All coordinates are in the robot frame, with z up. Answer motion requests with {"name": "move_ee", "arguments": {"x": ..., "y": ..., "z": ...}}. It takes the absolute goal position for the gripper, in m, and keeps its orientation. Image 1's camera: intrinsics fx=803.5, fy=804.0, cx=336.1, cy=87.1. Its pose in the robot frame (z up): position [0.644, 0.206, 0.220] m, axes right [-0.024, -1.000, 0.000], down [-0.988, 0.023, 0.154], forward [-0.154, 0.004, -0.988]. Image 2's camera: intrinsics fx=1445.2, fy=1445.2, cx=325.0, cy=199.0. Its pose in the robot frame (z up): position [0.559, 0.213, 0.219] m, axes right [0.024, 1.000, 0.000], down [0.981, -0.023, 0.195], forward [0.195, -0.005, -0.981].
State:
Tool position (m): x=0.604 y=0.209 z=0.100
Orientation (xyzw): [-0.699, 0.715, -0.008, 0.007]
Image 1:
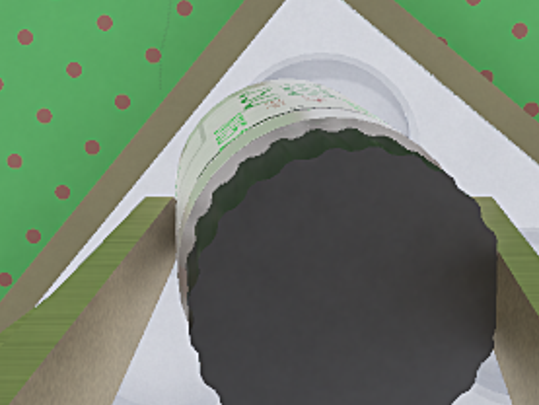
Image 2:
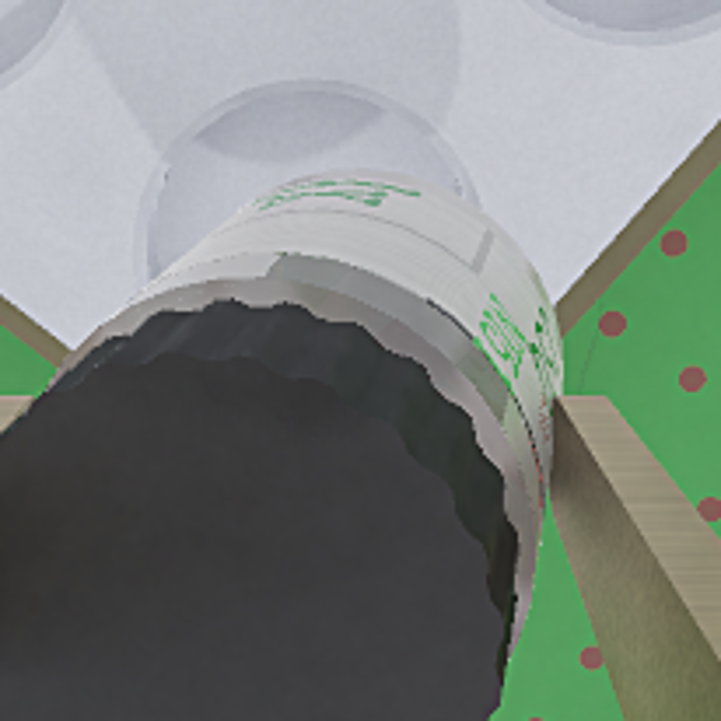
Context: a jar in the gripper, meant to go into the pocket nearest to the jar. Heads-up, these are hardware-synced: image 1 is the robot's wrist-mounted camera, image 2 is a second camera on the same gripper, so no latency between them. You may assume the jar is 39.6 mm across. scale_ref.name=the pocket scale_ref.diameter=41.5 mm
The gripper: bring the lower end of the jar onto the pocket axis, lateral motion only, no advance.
{"name": "move_ee", "arguments": {"x": 0.602, "y": 0.203, "z": 0.100}}
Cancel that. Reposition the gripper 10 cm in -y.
{"name": "move_ee", "arguments": {"x": 0.604, "y": 0.109, "z": 0.100}}
